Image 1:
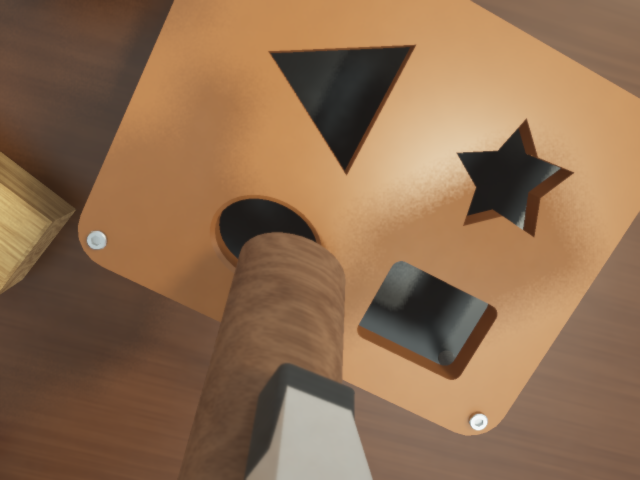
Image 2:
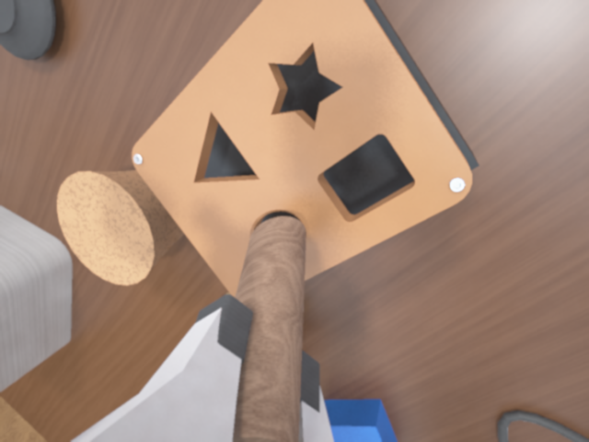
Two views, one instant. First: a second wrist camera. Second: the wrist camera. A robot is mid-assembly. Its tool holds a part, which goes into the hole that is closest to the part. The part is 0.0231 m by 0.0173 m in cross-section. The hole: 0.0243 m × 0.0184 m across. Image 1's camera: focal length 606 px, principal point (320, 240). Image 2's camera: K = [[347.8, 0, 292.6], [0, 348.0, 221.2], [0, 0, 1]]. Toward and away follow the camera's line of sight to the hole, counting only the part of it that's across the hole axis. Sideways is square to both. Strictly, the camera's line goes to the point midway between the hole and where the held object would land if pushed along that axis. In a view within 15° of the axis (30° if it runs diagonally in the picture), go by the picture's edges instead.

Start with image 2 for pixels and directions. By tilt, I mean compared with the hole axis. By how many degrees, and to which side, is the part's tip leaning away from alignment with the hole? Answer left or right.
21 degrees, left

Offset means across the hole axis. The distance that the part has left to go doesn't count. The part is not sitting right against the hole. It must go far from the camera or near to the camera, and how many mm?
Far from the camera, by 6.8 mm.

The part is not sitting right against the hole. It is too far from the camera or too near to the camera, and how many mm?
Too near to the camera, by 6.8 mm.

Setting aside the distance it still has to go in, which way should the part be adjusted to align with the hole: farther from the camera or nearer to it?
Farther

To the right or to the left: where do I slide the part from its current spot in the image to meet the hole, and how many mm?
To the left, 1.2 mm

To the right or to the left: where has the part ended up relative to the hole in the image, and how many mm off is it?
To the right, 1.2 mm

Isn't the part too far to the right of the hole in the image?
Yes
